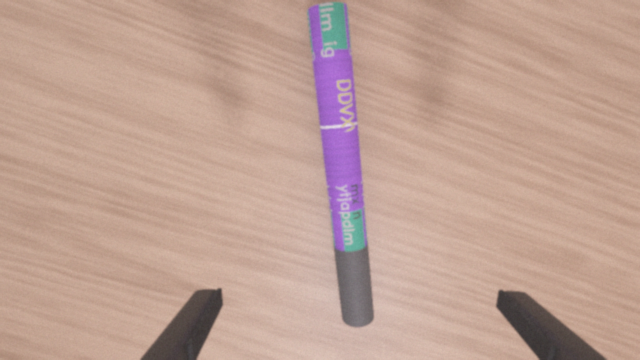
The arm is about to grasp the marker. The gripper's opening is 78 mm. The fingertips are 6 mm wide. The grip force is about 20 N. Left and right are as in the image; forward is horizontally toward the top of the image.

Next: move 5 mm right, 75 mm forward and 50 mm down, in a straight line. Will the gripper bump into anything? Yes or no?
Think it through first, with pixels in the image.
Path of the gripper's tip: [358, 296] to [364, 42]
Height above the table: 64 mm to 14 mm
Nothing is in the way.
Answer: No
